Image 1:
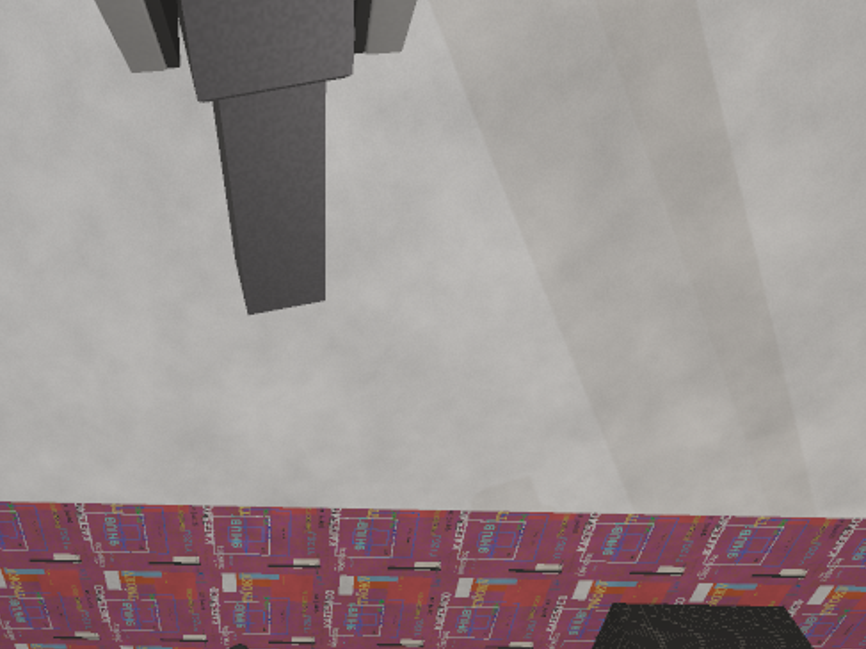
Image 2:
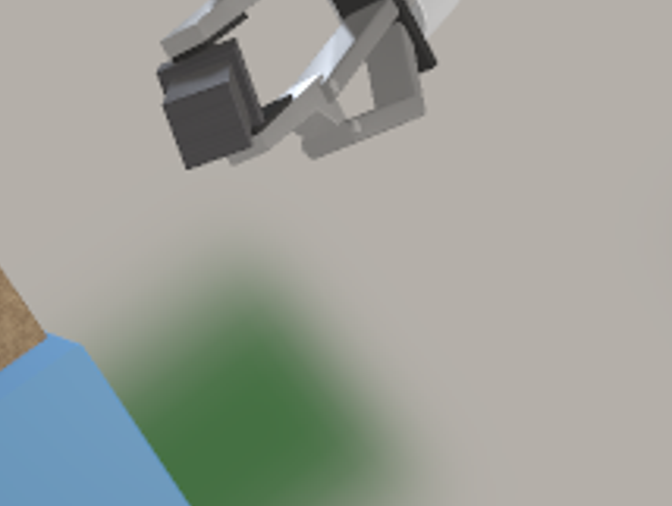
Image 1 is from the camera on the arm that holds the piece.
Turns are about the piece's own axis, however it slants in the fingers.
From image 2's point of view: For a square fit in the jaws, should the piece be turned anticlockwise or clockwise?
anticlockwise
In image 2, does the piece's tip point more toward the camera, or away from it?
toward
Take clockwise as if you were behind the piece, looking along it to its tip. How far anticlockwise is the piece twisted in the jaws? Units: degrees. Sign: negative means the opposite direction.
+10
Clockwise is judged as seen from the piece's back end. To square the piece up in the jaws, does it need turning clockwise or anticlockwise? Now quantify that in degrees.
clockwise, 10°
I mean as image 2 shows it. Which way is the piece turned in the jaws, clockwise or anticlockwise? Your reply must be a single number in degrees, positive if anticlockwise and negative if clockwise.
-10
